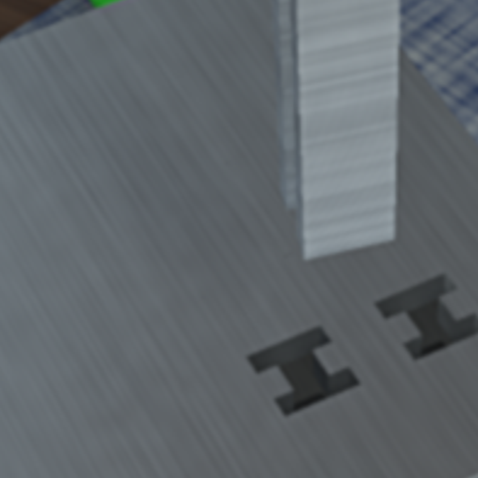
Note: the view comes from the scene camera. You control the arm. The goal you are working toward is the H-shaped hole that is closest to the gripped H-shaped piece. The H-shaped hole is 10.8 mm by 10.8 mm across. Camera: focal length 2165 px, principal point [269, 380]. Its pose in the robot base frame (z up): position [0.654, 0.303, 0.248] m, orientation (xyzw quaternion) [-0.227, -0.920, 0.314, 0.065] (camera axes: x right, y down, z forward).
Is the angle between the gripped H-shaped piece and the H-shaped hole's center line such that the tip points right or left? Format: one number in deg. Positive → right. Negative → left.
+0.5
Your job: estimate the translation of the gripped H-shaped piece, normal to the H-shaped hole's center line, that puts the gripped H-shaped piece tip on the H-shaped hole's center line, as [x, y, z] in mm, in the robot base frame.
[2.7, -3.8, 0.0]
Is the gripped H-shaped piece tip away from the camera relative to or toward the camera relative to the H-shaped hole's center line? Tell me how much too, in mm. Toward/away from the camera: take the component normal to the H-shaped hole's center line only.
2.1 mm toward
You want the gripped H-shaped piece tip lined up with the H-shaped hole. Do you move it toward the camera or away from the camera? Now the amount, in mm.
2.1 mm away
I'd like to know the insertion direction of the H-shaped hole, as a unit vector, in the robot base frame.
[0.00, 0.00, -1.00]
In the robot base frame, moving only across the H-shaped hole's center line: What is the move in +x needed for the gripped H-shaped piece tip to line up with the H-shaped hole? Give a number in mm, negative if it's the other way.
+2.7
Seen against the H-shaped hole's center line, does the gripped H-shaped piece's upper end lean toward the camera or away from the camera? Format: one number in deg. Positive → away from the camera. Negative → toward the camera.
-1.4
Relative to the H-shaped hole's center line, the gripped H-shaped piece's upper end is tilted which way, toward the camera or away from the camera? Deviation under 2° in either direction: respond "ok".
ok
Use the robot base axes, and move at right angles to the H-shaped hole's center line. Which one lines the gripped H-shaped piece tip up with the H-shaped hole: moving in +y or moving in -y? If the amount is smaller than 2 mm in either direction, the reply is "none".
-y
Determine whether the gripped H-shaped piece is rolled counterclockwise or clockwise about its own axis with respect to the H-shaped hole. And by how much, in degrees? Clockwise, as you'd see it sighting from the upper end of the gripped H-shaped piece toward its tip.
12.5° clockwise
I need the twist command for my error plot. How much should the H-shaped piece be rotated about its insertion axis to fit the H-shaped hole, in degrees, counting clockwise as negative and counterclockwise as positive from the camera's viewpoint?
12.5°
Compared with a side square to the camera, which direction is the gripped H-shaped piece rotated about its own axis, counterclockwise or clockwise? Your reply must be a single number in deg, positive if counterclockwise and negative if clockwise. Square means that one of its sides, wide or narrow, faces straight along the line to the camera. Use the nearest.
+15.4
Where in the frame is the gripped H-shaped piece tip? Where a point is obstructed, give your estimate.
[336, 217]
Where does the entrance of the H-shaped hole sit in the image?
[303, 370]
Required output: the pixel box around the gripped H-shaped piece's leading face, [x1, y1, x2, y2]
[288, 180, 385, 256]
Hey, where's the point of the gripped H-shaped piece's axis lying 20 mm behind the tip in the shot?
[335, 96]
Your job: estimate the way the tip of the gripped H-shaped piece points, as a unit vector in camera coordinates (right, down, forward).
[0.03, 0.59, 0.81]
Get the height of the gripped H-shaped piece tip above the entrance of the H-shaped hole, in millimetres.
31.2
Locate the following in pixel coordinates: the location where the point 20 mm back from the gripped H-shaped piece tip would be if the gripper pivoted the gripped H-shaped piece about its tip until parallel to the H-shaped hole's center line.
[337, 93]
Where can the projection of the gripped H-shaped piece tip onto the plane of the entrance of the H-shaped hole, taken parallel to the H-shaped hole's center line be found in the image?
[336, 383]
